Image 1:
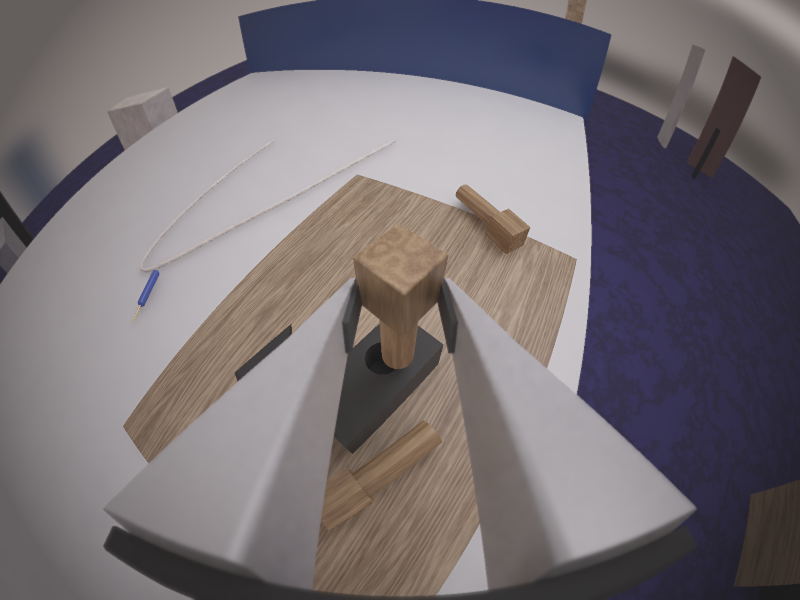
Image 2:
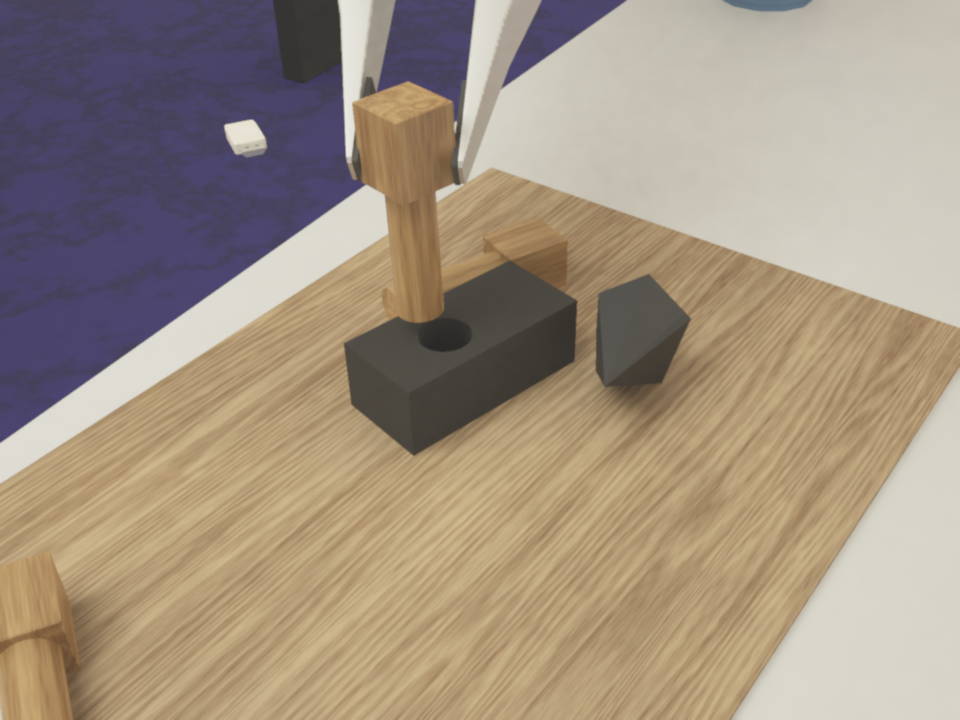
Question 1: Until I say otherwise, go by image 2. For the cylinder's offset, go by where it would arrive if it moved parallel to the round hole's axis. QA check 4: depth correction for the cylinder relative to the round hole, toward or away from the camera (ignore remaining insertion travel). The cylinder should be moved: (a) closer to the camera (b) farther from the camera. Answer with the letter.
a
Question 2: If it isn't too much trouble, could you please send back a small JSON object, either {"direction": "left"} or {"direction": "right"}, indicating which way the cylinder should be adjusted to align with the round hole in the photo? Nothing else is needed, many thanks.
{"direction": "right"}
